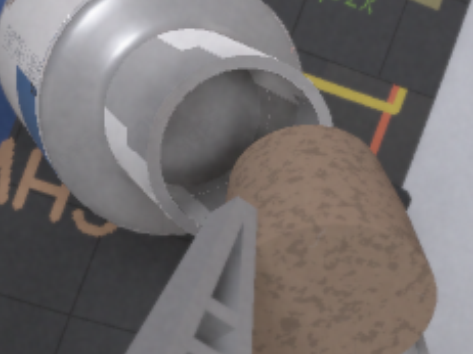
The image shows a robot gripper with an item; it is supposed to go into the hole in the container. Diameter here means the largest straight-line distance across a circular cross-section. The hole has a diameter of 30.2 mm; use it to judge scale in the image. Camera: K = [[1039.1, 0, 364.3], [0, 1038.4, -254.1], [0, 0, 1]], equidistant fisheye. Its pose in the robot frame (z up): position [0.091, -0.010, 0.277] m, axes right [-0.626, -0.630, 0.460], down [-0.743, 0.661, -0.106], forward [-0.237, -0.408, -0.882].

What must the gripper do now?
Tilt the item's tail end 17° right and 19° up in the image, pivoting on its leading end. Shift the item 6.1 mm left and 3.8 mm up in the image. Then slide it straight in.
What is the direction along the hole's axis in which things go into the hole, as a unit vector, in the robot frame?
[0.00, 0.00, -1.00]
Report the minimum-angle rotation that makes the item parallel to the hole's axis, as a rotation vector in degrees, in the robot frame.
[26, 1, 0]
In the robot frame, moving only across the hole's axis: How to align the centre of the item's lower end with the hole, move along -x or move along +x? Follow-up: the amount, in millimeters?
+x, 7.0 mm
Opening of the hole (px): (243, 151)
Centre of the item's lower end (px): (306, 188)
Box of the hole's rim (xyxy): [160, 68, 322, 232]
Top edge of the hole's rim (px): (242, 68)
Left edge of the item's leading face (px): (228, 183)
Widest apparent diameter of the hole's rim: 170 px
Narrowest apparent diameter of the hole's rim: 155 px
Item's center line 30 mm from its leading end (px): (327, 307)
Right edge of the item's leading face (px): (382, 191)
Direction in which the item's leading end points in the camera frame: [-0.15, -0.20, 0.97]
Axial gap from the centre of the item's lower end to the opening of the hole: 12.7 mm
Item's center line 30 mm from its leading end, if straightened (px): (394, 244)
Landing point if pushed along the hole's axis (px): (276, 168)
